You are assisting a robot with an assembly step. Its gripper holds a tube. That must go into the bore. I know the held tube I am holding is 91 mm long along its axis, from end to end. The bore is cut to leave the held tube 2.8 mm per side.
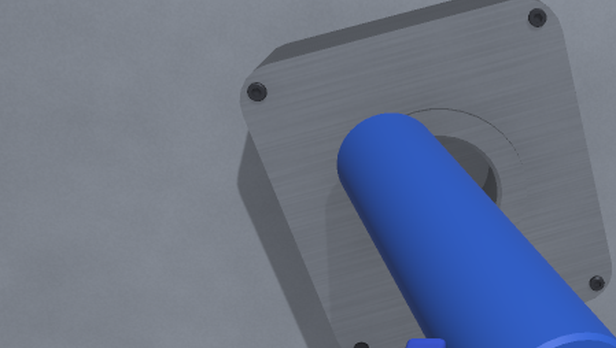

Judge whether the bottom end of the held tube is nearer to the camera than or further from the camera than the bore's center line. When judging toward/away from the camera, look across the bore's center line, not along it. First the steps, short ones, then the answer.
Tip at (388, 161), bore at (441, 195)
Gap along the axis ≈ 12.4 mm
Pushed straight in, it lands at (389, 146)
Its miss has a component of 48.5 px nearer to the camera
Scale that way ≈ 3.7 px/mm
Offset = 48.5 / 3.7 = 13.1 mm
Answer: Nearer
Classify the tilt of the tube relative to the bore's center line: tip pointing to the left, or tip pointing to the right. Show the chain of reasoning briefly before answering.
Tip at (388, 161)
50 mm back along its center line: (461, 264)
If it were straight, that would be at (380, 249)
The difference has a component of 81.2 px to the right
At about 5.61 px/mm, that's 81.2 / 5.61 = 14.5 mm
Its rear end leans asin(14.5 / 50) = 17° that way, so its tip points to the left
Answer: Left
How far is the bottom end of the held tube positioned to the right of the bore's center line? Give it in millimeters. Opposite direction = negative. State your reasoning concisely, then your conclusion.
Tip at (388, 161), bore at (441, 195)
Gap along the axis ≈ 12.4 mm
Pushed straight in, it lands at (389, 146)
Its miss has a component of 50.4 px to the left
Scale that way ≈ 3.94 px/mm
Offset = 50.4 / 3.94 = 12.8 mm
Answer: -12.8
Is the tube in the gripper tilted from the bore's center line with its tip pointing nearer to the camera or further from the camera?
Nearer
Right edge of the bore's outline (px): (497, 194)
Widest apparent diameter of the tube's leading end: 103 px
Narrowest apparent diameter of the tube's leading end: 92 px
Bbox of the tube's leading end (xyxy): [336, 112, 436, 207]
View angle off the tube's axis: 27°
